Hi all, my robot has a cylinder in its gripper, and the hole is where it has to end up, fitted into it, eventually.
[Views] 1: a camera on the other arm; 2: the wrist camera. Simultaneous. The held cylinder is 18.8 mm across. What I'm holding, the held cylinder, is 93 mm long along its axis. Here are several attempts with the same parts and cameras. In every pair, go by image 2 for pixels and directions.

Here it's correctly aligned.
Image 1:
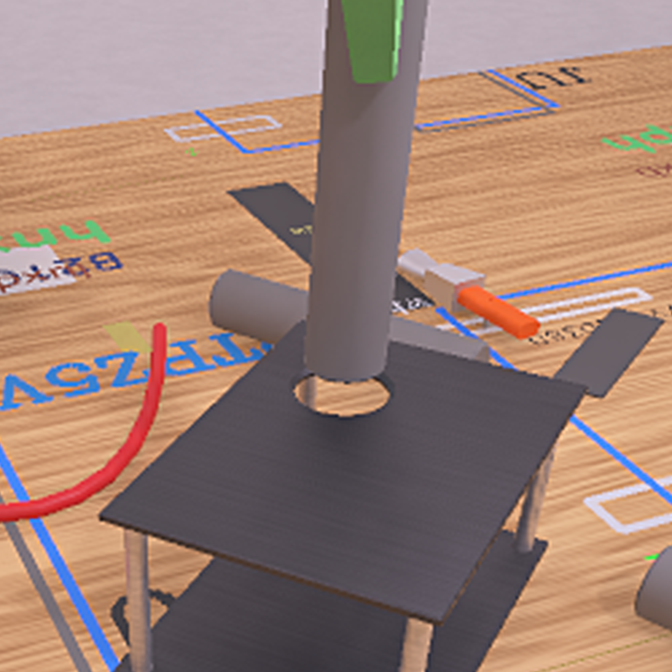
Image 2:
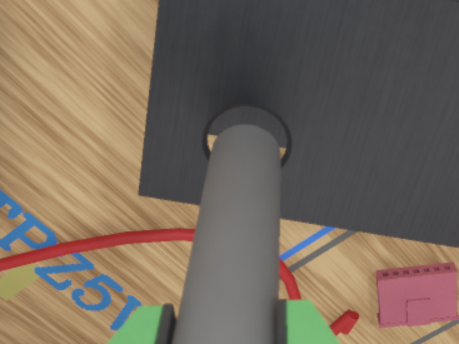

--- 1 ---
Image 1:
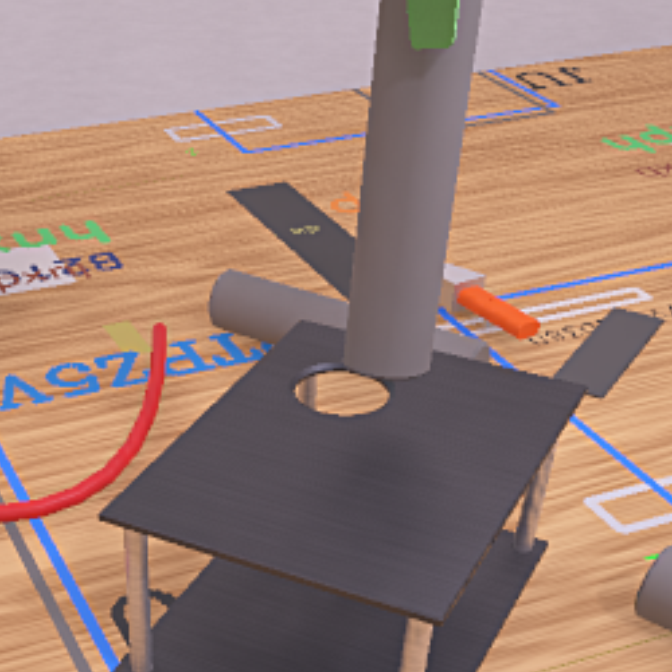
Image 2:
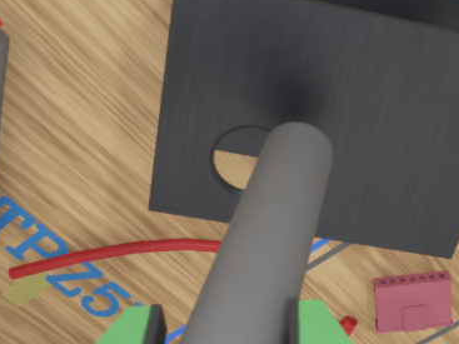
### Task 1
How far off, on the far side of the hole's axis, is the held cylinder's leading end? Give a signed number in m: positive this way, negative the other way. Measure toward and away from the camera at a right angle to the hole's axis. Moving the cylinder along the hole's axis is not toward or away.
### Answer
-0.012
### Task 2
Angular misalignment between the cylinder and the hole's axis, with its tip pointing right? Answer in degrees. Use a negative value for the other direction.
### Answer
11
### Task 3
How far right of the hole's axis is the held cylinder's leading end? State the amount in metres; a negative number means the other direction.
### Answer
0.013
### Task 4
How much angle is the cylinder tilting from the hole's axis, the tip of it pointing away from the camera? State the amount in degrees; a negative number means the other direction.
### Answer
-2
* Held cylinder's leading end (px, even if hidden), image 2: [299, 151]

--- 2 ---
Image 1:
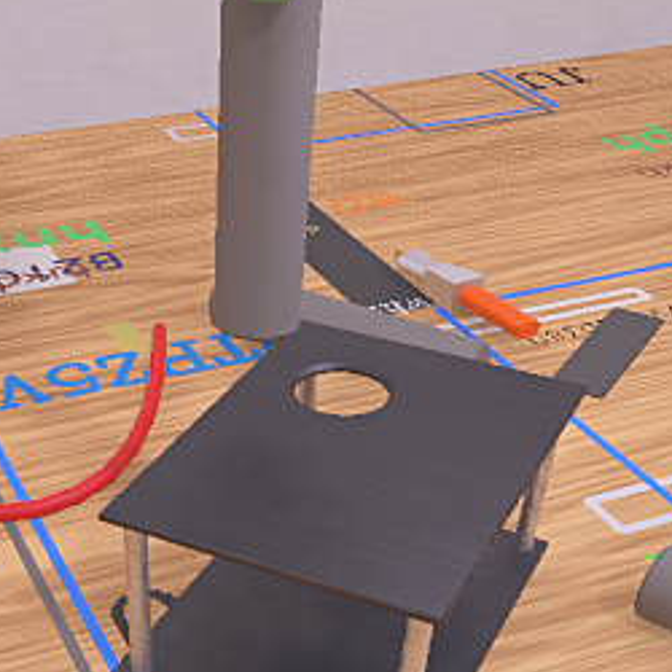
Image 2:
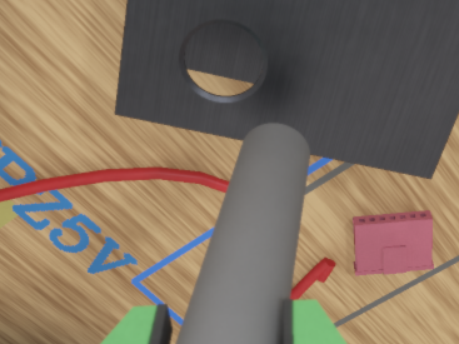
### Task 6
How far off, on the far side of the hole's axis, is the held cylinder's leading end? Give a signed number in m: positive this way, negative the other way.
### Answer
0.016
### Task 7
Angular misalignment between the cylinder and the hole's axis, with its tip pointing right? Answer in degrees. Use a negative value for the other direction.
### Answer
6
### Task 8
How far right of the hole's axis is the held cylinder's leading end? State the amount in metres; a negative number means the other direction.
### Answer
0.017
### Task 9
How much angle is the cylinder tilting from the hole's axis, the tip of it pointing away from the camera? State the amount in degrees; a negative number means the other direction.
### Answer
-1
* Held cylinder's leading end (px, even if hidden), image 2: [275, 152]

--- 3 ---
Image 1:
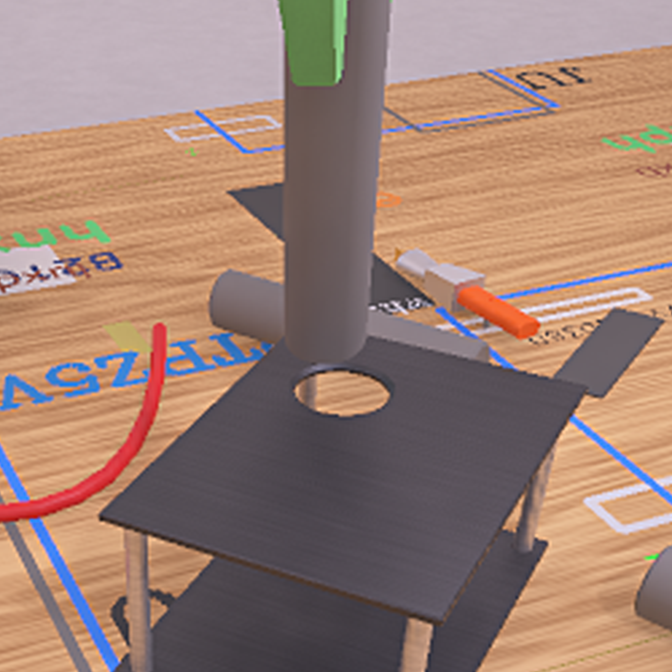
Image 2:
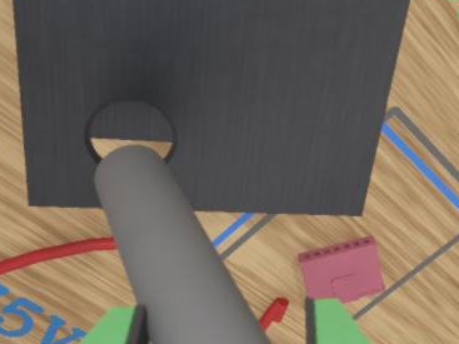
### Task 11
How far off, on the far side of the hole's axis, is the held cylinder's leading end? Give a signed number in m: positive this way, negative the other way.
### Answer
0.005
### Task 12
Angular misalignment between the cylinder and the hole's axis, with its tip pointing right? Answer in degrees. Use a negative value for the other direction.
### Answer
-15
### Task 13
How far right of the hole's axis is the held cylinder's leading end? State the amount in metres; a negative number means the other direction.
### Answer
0.001
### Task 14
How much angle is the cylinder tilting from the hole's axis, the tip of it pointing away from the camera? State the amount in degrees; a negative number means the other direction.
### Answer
6
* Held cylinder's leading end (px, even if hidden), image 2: [130, 175]
